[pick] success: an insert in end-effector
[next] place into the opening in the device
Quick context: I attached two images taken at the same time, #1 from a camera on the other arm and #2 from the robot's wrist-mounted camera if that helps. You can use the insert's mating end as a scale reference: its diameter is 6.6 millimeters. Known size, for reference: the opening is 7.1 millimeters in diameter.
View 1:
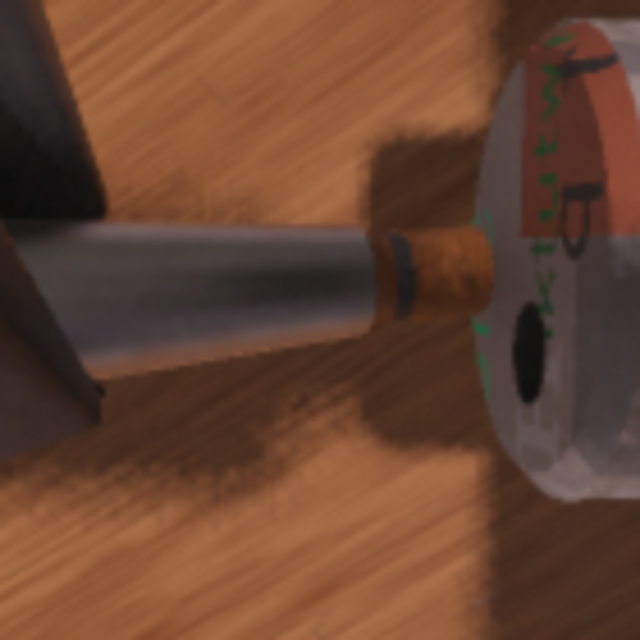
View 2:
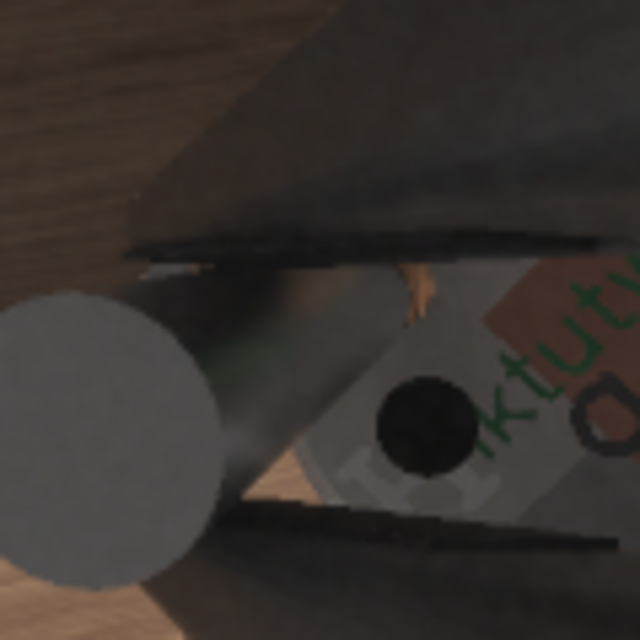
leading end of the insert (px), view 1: [478, 270]
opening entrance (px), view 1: [529, 353]
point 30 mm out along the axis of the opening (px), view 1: [100, 352]
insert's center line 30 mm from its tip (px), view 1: [79, 301]
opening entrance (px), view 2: [426, 427]
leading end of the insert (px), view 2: [387, 285]
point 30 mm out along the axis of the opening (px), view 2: [294, 469]
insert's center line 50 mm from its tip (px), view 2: [120, 421]
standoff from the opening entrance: 1.1 mm
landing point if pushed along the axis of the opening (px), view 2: [391, 284]
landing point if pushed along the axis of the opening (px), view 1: [492, 270]
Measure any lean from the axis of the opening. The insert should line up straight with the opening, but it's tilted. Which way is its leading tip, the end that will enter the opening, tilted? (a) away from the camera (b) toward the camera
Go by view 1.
a
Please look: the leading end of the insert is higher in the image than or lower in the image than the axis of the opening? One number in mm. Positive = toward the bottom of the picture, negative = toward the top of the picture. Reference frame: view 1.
-6.0
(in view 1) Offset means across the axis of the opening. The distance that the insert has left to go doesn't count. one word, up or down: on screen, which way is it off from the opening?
up
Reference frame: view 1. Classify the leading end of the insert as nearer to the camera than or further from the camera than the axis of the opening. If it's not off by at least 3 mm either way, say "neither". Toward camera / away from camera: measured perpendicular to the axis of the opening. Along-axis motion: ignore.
further
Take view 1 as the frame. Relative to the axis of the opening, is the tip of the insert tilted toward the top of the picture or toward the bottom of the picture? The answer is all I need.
up
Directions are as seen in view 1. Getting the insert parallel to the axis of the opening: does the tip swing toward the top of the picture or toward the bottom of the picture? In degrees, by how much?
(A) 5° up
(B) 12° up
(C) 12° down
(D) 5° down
D
